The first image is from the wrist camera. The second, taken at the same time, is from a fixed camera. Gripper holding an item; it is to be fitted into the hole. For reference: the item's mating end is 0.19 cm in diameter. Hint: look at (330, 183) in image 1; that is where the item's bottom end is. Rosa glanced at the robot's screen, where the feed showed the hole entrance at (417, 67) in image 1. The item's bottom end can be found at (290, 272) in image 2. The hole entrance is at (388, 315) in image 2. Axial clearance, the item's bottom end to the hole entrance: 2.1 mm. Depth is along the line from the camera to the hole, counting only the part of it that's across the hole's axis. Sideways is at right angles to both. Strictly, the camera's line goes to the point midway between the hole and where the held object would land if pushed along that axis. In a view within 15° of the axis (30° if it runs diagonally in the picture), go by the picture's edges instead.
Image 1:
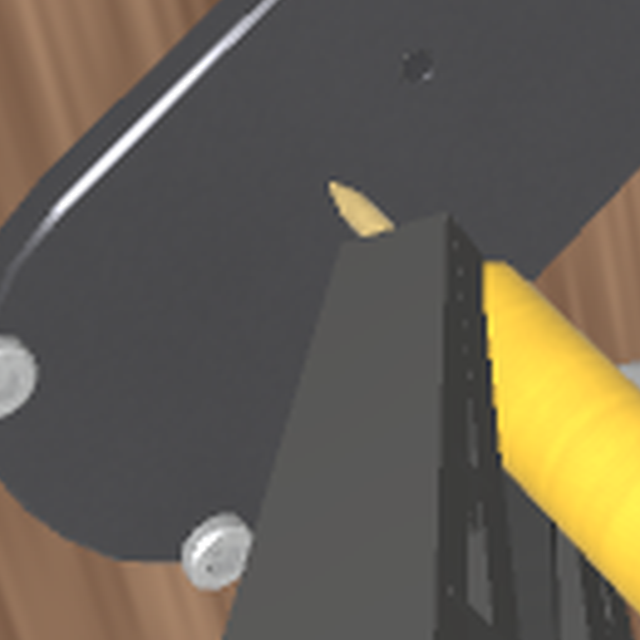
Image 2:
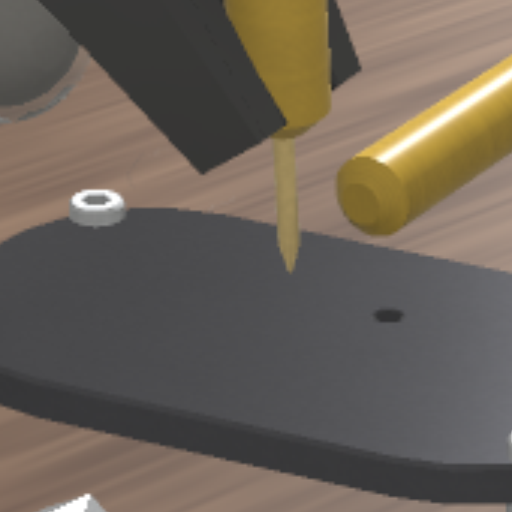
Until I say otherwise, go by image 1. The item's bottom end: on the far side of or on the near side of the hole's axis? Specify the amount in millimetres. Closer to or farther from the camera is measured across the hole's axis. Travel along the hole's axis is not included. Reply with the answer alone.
near side, 0.7 mm

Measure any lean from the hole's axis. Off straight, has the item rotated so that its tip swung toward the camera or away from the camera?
Toward the camera

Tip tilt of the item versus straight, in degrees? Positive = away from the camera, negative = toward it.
-4°
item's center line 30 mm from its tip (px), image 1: (615, 472)
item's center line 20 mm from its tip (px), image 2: (279, 61)
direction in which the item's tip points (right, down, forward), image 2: [-0.04, 0.78, 0.62]
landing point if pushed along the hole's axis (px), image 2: (291, 294)
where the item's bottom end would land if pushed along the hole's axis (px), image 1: (315, 167)
